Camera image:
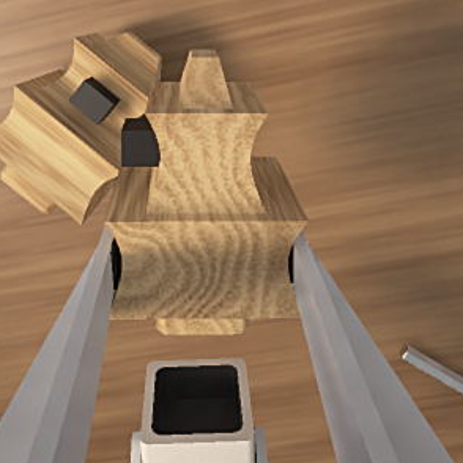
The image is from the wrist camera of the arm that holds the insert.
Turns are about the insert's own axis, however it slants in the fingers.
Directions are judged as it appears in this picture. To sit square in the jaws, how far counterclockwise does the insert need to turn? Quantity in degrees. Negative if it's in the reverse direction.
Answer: -1
